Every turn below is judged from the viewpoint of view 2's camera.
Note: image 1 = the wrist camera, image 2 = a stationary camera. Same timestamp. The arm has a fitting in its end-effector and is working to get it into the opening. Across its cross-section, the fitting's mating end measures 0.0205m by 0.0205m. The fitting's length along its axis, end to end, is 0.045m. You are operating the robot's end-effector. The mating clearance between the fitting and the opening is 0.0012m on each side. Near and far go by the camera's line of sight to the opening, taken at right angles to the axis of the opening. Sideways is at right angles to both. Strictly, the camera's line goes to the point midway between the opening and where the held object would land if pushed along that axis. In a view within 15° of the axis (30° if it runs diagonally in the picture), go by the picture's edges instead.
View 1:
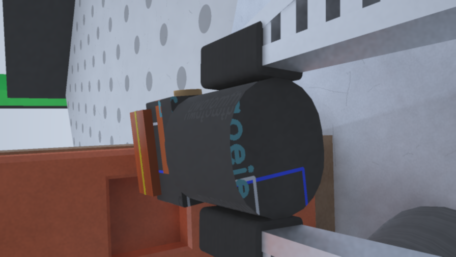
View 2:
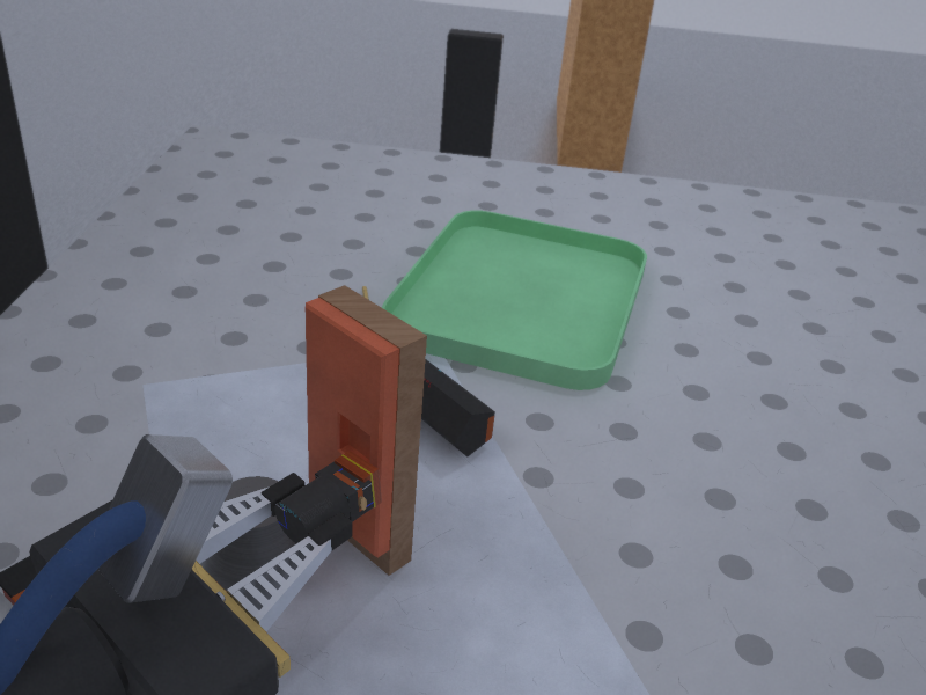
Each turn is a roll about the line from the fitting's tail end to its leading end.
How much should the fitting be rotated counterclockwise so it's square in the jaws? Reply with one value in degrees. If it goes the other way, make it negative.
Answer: -8

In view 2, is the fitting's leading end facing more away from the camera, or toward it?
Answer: away
